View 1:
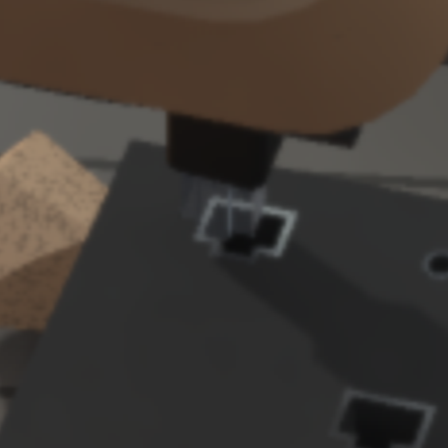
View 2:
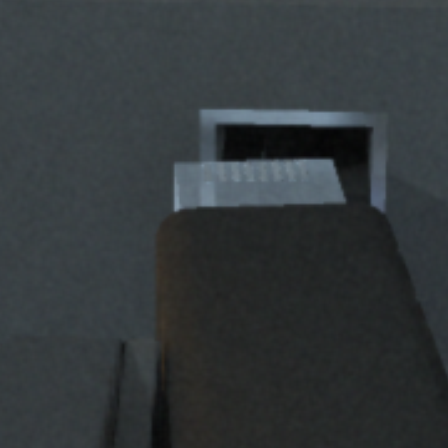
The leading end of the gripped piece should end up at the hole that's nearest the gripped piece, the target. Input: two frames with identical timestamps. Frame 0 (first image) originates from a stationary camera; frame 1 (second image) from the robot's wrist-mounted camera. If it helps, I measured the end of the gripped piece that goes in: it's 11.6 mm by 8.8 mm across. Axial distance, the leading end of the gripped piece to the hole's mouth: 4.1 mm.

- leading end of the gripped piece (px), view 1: (222, 211)
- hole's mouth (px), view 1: (245, 226)
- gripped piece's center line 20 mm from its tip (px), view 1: (225, 130)
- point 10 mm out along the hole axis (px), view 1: (239, 185)
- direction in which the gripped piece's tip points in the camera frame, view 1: [-0.07, 0.57, 0.82]
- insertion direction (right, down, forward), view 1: [0.05, 0.60, 0.80]
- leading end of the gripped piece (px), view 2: (252, 200)
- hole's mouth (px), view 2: (293, 166)
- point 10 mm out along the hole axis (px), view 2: (290, 221)
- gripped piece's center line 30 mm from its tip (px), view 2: (297, 406)
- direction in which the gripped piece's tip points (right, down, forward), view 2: [-0.10, -0.29, 0.95]
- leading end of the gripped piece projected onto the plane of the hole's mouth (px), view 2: (254, 179)
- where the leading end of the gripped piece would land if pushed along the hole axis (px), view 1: (225, 228)
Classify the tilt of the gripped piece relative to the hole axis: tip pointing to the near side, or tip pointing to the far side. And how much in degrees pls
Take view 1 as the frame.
far side, 3°
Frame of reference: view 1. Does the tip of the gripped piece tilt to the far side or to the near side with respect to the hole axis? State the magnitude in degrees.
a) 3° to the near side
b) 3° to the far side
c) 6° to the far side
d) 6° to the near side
b
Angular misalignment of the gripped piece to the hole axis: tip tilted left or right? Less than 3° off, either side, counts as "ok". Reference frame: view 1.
left
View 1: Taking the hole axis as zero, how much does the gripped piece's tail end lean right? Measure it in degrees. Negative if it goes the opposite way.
7
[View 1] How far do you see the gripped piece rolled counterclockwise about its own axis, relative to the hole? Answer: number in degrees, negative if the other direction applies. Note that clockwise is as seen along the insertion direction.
0
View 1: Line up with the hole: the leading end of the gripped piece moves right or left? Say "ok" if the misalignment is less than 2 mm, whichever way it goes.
right
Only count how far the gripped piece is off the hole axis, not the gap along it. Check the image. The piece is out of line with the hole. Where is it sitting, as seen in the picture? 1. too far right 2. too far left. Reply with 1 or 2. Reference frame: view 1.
2
